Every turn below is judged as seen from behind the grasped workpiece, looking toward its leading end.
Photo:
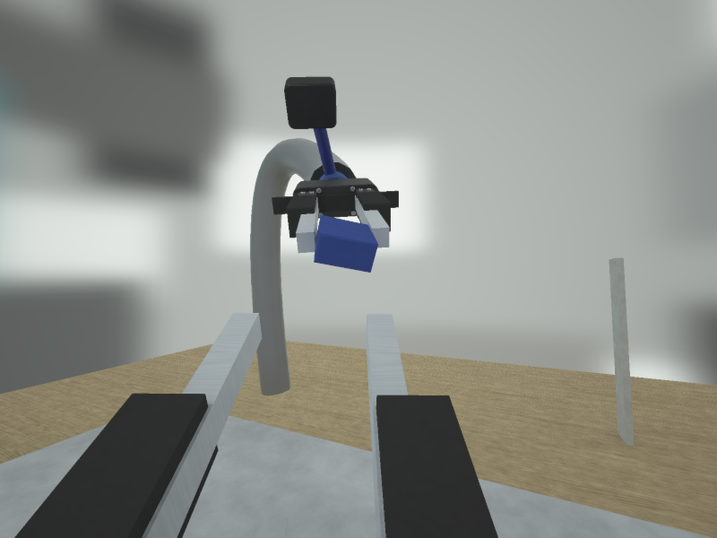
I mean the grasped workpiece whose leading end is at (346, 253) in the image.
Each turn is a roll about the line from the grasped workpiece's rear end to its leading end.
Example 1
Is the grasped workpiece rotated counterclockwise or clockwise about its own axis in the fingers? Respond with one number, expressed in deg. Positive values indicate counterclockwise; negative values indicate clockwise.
15
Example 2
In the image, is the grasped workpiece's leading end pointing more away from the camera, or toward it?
Toward
